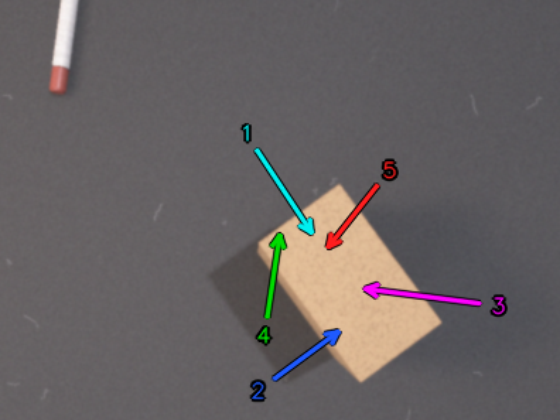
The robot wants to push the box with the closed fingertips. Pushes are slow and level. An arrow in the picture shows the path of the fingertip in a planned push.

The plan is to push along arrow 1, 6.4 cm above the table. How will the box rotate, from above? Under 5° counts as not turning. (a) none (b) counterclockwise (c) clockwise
a
